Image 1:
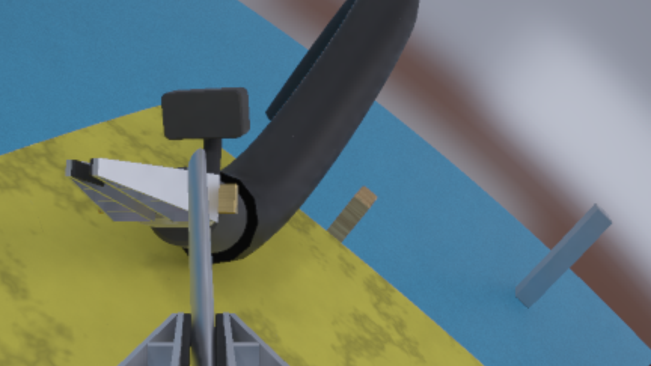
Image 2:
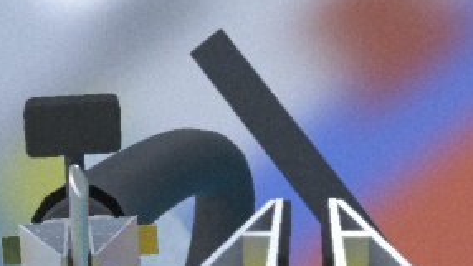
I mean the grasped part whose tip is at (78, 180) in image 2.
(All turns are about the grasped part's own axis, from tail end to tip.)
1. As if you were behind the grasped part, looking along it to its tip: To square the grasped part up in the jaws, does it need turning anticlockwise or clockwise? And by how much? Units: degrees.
Anticlockwise, 14 degrees
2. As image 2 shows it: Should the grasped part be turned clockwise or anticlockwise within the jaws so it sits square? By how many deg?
Clockwise, 14 degrees
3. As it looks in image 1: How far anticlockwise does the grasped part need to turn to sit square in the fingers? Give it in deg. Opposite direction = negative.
14
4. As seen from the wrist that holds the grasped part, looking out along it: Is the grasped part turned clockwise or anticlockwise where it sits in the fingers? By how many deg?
Clockwise, 14 degrees
